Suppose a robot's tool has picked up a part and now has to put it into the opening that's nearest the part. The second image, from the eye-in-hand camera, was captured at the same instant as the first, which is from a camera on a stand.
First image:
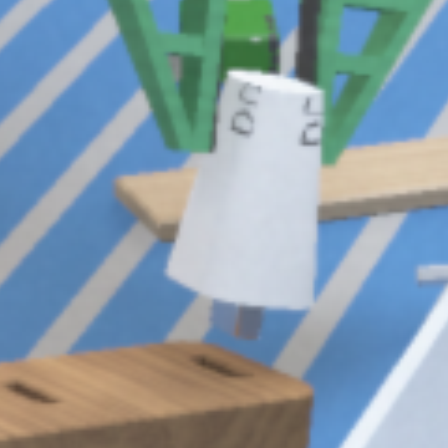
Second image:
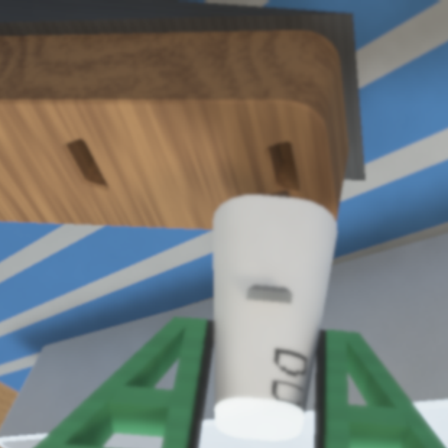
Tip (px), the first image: (231,330)
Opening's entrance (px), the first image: (218,366)
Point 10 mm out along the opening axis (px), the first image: (224,296)
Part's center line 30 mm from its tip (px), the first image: (270,114)
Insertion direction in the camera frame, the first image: [-0.11, 0.91, 0.39]
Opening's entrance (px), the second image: (283,169)
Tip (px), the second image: (276,211)
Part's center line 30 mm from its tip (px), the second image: (261,390)
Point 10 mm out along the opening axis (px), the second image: (271,221)
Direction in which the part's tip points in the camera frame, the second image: [0.06, -0.88, 0.47]
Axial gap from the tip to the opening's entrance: 5.9 mm
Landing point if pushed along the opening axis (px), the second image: (283,182)
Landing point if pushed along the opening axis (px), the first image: (228,372)
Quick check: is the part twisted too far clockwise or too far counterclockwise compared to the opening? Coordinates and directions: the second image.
clockwise
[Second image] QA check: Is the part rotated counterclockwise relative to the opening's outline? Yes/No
No
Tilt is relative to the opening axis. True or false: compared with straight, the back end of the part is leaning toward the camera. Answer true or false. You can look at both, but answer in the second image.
true
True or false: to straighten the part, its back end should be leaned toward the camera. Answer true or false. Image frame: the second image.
false
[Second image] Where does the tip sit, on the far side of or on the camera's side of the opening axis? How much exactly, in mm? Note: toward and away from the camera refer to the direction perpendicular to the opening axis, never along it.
Far side, 2.8 mm
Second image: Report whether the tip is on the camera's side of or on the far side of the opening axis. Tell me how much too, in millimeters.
Far side, 2.8 mm
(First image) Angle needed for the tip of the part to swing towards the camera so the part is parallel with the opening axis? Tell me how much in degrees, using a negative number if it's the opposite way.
-4
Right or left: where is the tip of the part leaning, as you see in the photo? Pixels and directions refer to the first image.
left
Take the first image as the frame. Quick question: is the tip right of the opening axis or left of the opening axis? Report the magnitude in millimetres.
Right, 1.4 mm
